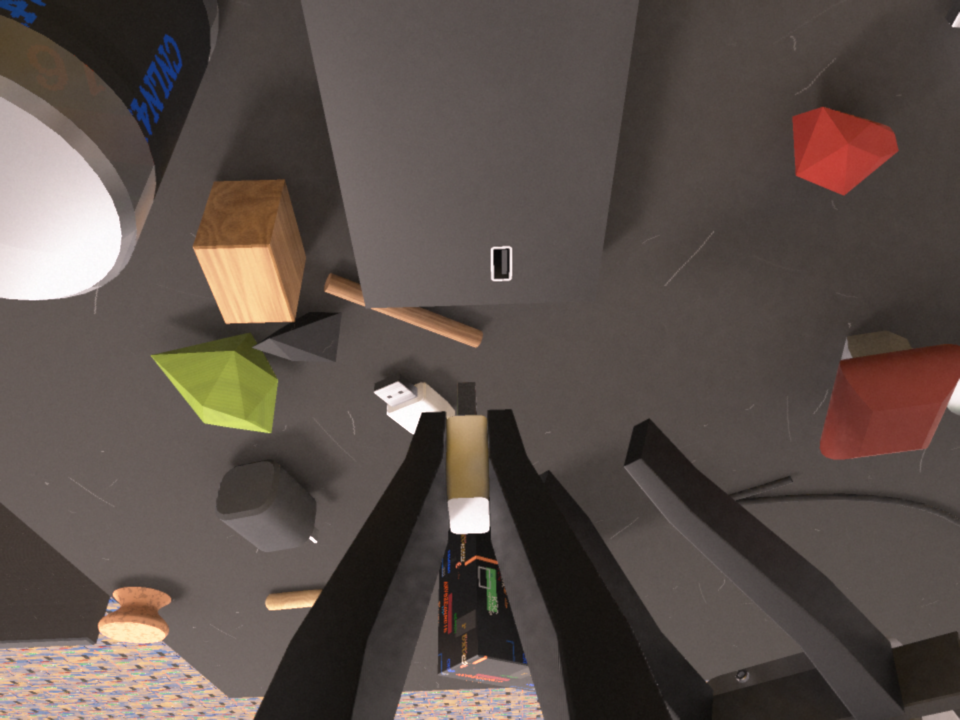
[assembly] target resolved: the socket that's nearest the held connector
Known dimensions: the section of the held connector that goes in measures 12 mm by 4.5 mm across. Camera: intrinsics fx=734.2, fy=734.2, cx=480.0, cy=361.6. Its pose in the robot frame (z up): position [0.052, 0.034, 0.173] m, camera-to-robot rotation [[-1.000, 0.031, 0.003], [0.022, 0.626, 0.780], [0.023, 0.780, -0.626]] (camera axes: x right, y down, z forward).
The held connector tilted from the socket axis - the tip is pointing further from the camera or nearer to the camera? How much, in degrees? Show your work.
Tip at x=467, y=395
30 mm back along its center line: x=468, y=501
If it were straight, that would be at x=468, y=501
The difference has a component of 0.0 px further from the camera
At about 2.09 px/mm, that's 0.0 / 2.09 = 0.0 mm
Its tail end leans asin(0.0 / 30) = 0° that way
Final answer: 0°

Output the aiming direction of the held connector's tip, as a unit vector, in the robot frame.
[0.00, 0.00, -1.00]

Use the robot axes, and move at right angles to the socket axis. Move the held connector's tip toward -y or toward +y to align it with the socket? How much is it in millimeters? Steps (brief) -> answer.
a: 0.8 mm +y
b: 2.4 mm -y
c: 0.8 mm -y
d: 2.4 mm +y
Move to the right ≈ 10.6 mm, along [-1.00, -0.01, 0.00]
Move further from the camera ≈ -2.3 mm, along [-0.01, 1.00, 0.00]
y: 10.6 × -0.01 + -2.3 × 1.0 = -2.4 mm
Final answer: b

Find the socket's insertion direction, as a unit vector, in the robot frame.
[0.00, 0.00, -1.00]

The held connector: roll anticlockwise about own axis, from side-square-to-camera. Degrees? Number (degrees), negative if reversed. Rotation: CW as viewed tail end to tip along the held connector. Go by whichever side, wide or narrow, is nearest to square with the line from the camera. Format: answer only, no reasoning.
2

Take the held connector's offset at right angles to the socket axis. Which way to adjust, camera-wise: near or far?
Near.

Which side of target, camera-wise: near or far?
Far.

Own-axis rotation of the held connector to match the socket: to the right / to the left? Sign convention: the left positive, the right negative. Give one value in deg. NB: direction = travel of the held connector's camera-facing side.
0

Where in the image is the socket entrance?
x=501, y=264

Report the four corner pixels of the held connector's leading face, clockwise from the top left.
x=457, y=381, x=475, y=381, x=476, y=409, x=459, y=409

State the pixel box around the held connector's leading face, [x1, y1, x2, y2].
[457, 381, 476, 409]

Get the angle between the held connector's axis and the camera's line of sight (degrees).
54

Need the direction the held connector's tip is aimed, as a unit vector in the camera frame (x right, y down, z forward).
[-0.02, -0.78, 0.63]

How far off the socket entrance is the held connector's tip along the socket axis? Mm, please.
45.3 mm

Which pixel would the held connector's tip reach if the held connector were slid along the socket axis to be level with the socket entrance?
x=465, y=271
